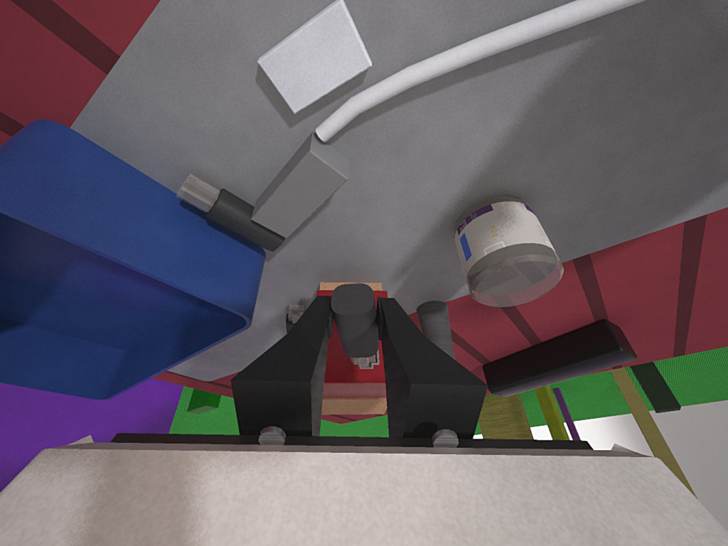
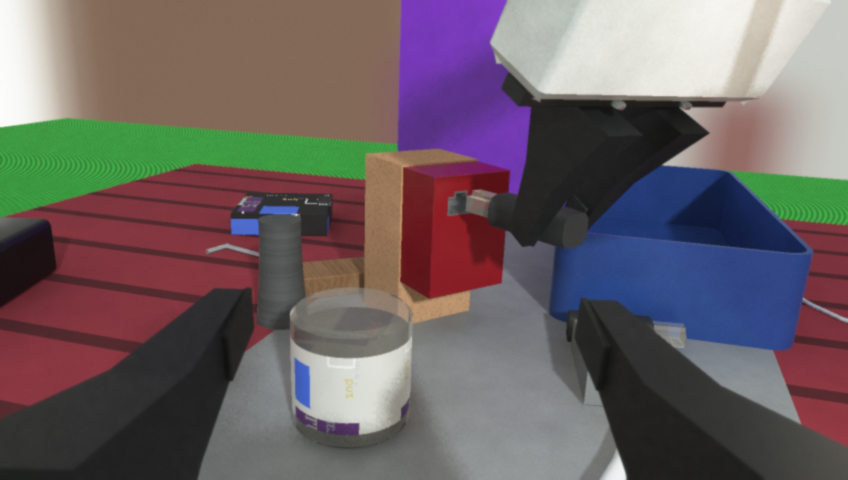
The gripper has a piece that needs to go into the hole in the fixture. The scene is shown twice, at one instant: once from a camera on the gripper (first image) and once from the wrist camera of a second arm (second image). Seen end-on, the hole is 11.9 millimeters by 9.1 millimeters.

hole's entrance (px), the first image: [366, 356]
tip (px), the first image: [363, 356]
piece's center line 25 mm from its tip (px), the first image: [359, 333]
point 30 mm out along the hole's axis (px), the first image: [370, 330]
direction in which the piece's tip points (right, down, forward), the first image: [0.09, 0.61, 0.79]
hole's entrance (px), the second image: [460, 205]
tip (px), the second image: [475, 202]
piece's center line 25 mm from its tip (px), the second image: [518, 214]
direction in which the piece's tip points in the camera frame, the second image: [-0.66, -0.24, 0.71]
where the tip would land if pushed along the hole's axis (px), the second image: [463, 198]
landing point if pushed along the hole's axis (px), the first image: [362, 362]
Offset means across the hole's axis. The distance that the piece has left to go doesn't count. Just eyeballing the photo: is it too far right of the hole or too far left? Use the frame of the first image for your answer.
It's too far left.
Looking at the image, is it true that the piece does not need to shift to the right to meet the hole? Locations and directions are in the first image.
No
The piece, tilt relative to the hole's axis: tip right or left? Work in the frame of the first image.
right
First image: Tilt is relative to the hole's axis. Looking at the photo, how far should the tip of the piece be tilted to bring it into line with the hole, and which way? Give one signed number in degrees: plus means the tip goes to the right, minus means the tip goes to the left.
-8°
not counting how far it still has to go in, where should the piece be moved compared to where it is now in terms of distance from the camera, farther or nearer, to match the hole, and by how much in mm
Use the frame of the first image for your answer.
farther, 3 mm
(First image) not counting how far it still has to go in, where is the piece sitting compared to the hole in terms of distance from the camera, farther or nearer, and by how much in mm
nearer, 3 mm
